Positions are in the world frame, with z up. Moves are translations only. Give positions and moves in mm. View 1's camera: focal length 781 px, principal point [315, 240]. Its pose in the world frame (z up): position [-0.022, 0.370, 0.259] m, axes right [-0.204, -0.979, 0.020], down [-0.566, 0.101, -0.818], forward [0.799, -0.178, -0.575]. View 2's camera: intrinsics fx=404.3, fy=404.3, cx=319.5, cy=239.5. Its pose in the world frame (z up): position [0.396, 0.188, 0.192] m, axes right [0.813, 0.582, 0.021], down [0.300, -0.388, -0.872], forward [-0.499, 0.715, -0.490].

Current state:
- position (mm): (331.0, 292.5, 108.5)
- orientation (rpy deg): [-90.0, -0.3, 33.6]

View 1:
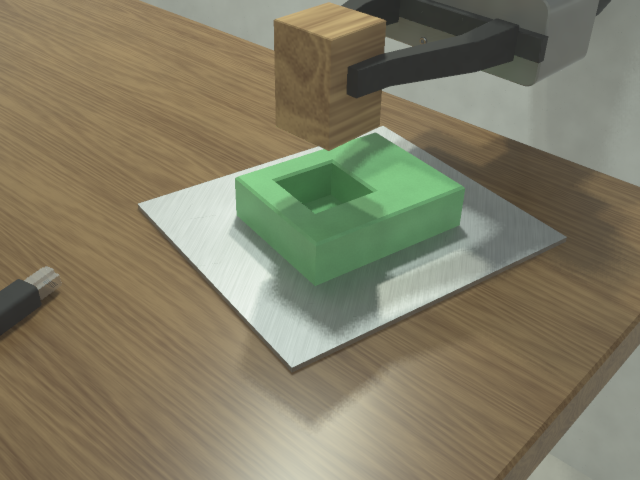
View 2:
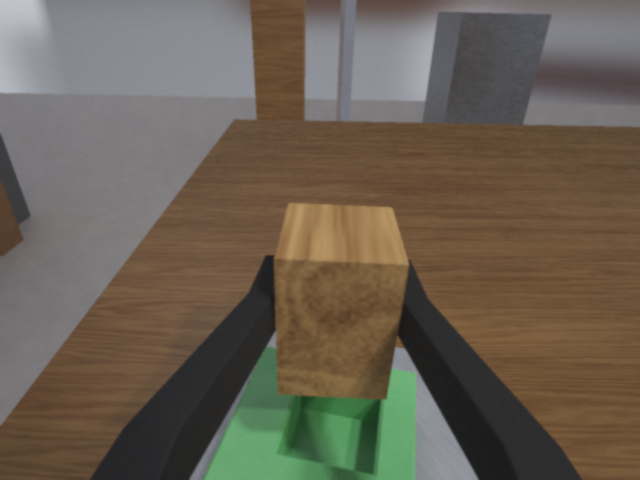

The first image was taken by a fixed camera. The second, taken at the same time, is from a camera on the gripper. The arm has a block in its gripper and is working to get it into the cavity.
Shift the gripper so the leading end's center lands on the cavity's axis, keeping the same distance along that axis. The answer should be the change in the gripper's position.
(1.7, 0.5, 0.0)
